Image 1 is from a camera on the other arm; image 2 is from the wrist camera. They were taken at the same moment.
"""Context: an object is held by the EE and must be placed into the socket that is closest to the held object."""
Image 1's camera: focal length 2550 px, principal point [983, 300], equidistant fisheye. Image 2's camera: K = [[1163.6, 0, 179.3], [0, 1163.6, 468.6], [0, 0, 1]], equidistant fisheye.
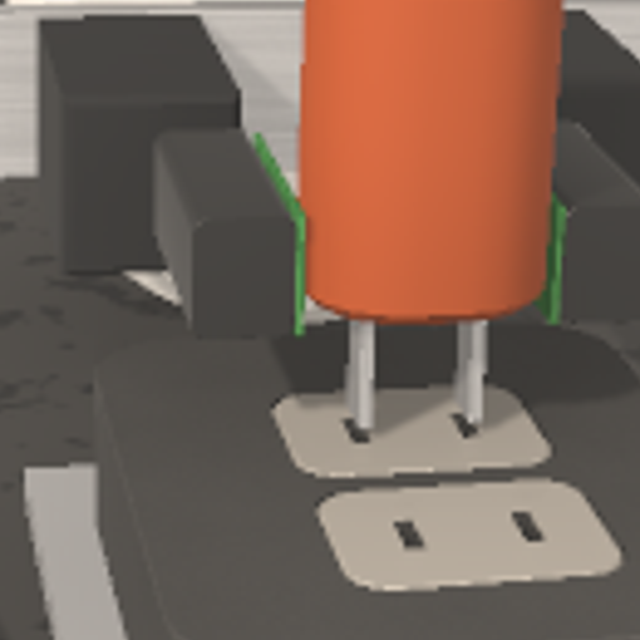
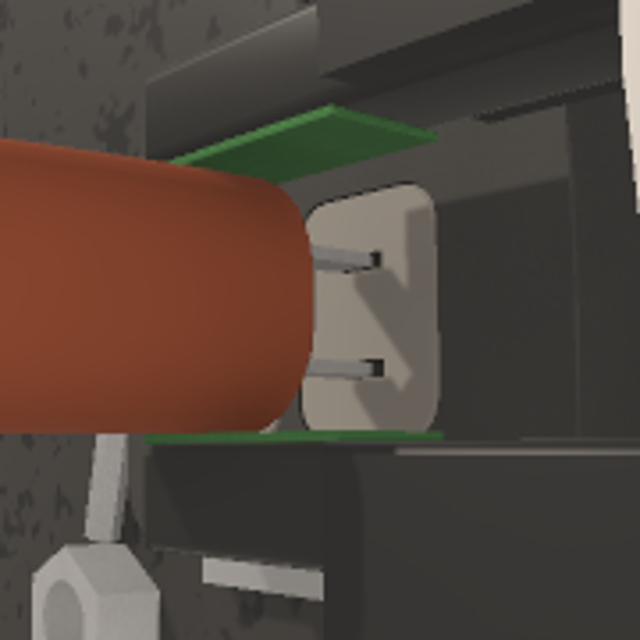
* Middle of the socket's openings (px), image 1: [410, 427]
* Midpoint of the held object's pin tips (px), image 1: [413, 417]
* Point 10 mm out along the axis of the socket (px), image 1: [413, 345]
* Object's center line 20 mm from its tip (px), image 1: [420, 249]
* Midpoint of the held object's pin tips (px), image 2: [355, 316]
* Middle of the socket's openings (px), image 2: [363, 315]
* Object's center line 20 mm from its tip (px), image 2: [217, 303]
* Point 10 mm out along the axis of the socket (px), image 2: [298, 308]
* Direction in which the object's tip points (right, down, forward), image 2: [0.83, -0.01, 0.56]
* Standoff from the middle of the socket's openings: 1 mm
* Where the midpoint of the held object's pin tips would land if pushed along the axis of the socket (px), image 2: [363, 317]
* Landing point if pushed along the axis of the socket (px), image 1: [413, 427]
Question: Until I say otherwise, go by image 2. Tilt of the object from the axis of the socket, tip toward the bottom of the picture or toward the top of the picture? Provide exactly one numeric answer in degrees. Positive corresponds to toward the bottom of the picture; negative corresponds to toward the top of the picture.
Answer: -0.1
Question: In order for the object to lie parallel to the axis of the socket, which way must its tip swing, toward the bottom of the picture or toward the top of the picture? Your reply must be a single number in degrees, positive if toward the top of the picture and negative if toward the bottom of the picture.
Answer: -0.1
